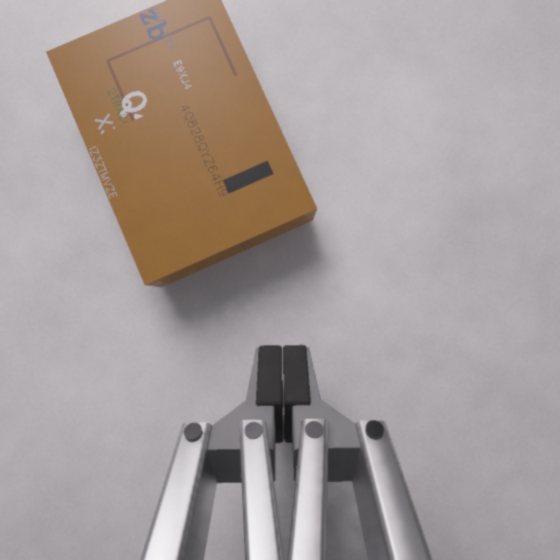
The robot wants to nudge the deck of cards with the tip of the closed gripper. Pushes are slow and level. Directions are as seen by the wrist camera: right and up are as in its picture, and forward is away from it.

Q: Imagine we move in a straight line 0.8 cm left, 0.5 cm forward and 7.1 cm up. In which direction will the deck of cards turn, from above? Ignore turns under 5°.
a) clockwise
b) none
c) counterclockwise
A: c
